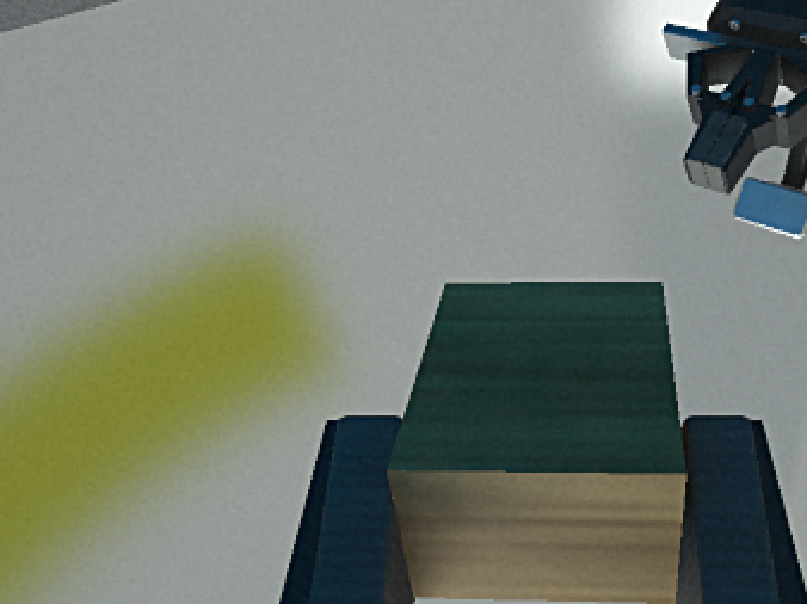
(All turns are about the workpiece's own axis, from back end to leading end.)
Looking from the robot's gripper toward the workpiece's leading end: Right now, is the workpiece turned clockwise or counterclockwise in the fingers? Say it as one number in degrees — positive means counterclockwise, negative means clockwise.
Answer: +2.3
